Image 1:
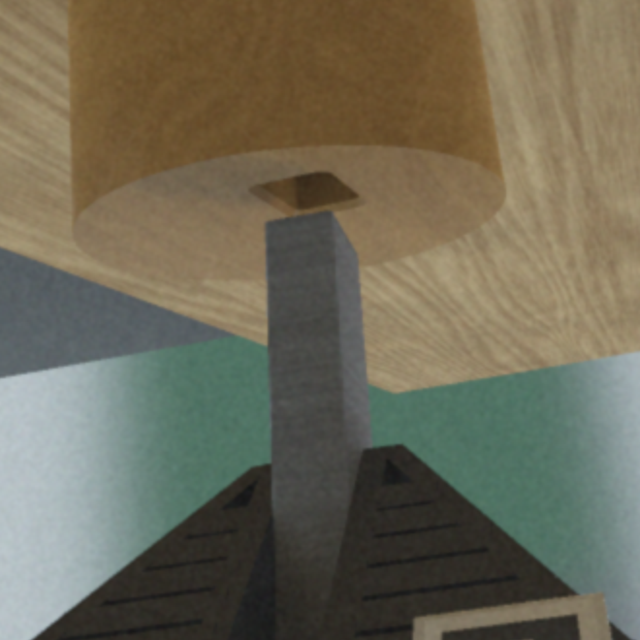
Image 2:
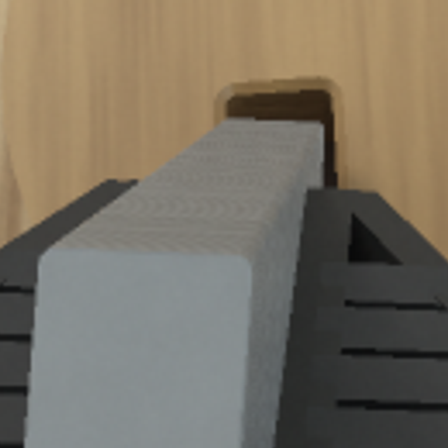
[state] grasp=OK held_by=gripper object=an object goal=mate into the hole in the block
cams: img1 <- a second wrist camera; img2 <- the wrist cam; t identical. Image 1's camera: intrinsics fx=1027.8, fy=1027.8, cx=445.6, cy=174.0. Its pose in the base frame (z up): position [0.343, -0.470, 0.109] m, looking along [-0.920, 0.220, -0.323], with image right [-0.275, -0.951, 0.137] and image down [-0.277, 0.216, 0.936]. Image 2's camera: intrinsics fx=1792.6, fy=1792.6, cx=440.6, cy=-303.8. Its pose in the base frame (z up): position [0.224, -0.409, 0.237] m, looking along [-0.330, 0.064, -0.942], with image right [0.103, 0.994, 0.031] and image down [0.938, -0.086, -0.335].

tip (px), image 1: [313, 239]
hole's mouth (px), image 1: [310, 196]
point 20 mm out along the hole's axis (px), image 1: [323, 331]
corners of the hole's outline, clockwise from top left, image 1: [252, 188], [322, 172], [362, 204], [298, 217]
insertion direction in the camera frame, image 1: [-0.14, -0.94, 0.32]
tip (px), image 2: [268, 209]
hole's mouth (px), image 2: [281, 179]
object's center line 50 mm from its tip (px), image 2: [214, 301]
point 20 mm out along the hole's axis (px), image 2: [269, 160]
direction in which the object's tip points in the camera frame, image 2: [-0.03, 0.17, 0.99]
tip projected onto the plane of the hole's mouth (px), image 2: [273, 214]
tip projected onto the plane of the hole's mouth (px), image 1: [308, 189]
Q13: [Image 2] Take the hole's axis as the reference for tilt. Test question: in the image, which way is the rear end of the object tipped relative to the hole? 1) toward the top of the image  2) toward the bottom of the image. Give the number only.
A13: 2
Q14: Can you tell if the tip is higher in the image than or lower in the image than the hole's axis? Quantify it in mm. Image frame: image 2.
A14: lower, 3.2 mm
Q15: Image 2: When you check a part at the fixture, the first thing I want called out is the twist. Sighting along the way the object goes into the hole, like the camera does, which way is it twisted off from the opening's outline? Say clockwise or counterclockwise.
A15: clockwise
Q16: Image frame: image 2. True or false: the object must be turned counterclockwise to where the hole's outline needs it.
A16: True
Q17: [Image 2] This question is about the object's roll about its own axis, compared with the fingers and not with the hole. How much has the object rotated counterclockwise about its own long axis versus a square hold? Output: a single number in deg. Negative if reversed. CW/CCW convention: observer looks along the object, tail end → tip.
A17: 0
